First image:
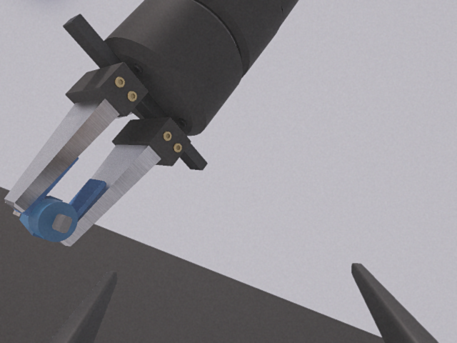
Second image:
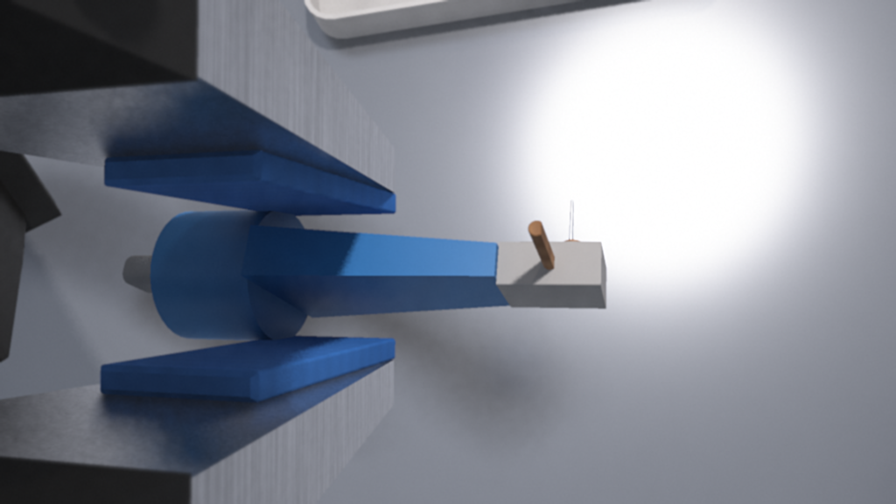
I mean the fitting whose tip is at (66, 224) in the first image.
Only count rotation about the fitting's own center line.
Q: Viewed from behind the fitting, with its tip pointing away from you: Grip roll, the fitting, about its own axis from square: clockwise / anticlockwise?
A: Clockwise
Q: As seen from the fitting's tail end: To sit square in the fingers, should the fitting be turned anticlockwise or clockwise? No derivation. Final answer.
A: Anticlockwise
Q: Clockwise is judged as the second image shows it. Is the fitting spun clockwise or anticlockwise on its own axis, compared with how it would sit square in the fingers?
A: Clockwise
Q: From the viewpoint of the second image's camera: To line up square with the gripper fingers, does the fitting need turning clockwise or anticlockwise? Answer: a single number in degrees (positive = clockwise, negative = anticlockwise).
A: -18
